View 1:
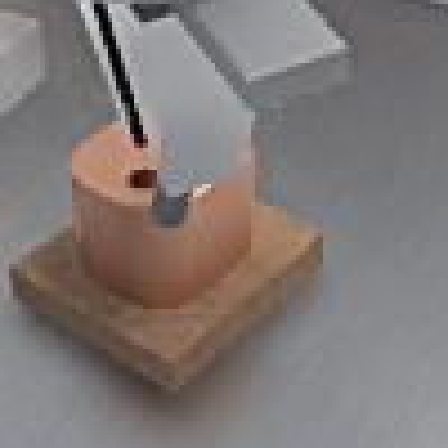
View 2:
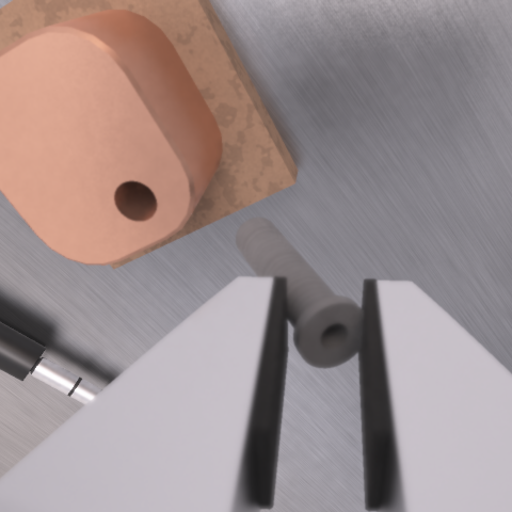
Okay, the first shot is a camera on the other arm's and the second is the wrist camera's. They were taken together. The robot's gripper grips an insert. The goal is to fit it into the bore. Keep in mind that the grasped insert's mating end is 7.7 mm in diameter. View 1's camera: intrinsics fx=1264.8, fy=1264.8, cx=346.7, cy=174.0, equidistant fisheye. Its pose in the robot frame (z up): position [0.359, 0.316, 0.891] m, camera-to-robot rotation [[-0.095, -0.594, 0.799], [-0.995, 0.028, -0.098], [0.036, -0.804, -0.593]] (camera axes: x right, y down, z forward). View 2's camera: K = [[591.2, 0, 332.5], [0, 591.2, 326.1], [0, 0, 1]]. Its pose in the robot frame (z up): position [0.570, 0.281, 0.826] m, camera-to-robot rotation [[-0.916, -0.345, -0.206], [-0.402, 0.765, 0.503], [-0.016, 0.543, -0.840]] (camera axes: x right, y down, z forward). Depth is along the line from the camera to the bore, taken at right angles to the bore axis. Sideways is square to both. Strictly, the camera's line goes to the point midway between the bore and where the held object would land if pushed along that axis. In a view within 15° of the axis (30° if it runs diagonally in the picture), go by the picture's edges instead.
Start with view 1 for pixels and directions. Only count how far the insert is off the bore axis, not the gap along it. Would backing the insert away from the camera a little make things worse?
No
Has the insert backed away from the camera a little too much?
No
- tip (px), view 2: (256, 237)
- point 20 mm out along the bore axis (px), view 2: (98, 247)
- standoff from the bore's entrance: 8 mm
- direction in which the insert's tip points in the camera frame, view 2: [-0.41, -0.51, 0.76]
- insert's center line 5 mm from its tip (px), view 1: (171, 200)
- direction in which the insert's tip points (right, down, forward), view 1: [-0.22, 0.50, 0.84]
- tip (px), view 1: (168, 211)
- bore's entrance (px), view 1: (144, 179)
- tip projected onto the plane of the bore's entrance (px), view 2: (261, 219)
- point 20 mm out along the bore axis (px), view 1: (139, 105)
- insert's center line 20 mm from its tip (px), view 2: (297, 289)
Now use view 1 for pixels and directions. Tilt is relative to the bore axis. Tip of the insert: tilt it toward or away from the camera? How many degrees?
Toward, 24.0°
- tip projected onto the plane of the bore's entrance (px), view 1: (170, 243)
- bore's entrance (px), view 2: (135, 201)
